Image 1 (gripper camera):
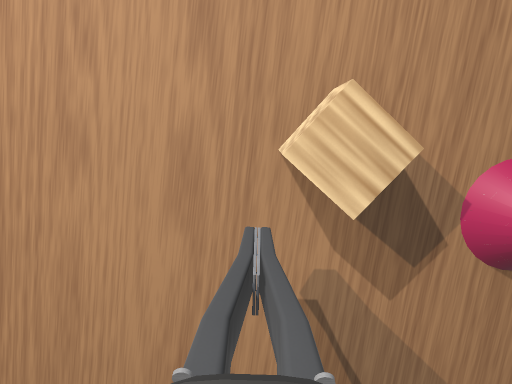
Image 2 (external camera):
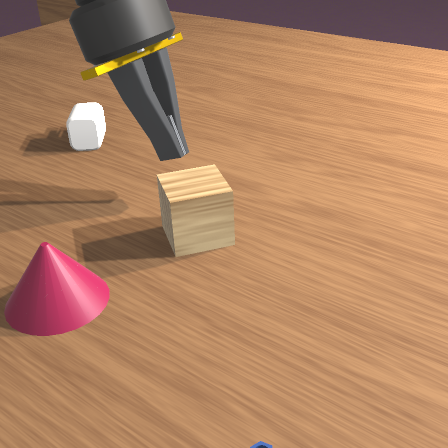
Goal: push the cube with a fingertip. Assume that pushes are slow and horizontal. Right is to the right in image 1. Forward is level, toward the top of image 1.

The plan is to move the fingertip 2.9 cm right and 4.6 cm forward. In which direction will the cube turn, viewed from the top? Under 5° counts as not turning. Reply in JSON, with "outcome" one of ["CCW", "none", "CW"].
{"outcome": "CW"}

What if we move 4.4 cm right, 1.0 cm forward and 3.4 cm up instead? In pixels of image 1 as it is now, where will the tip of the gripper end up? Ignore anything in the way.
(380, 250)

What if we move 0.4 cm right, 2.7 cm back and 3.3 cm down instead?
(264, 275)

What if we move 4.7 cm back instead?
(257, 342)
